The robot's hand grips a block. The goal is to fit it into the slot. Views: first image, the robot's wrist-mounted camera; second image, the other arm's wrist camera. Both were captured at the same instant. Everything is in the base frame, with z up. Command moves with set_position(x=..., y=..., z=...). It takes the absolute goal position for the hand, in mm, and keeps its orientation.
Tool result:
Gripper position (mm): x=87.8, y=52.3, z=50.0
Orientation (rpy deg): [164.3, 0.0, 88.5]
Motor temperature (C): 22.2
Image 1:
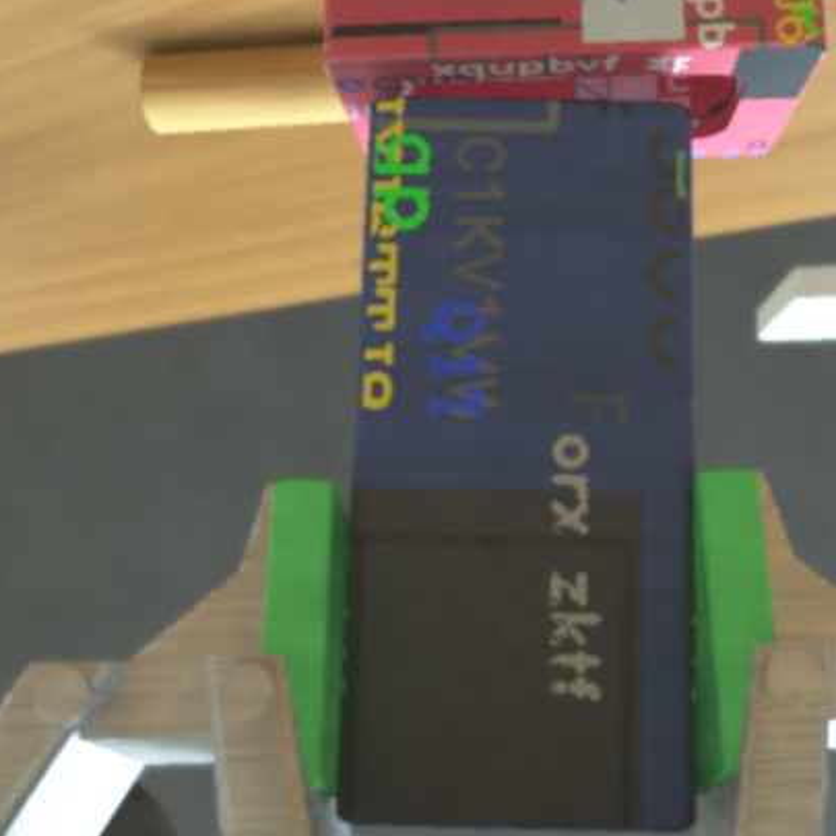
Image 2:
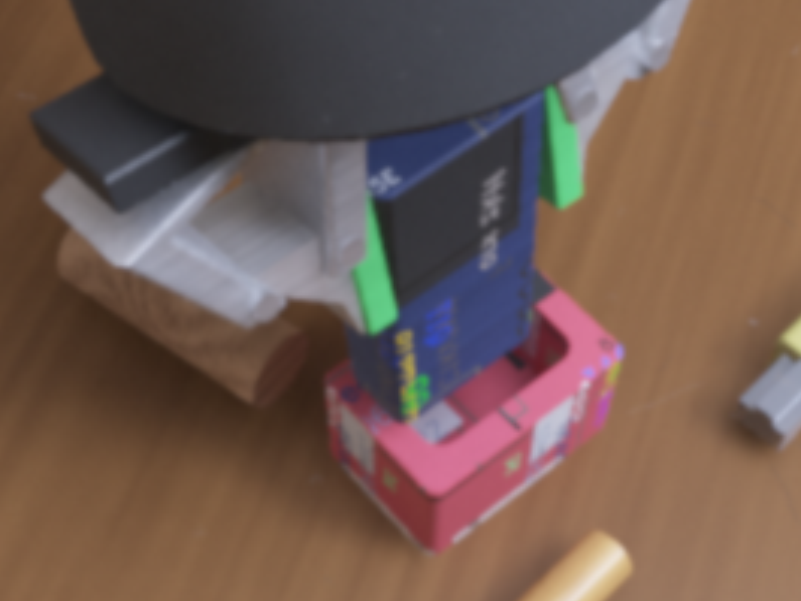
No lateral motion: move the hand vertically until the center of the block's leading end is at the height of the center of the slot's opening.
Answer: set_position(x=87.8, y=52.3, z=47.1)
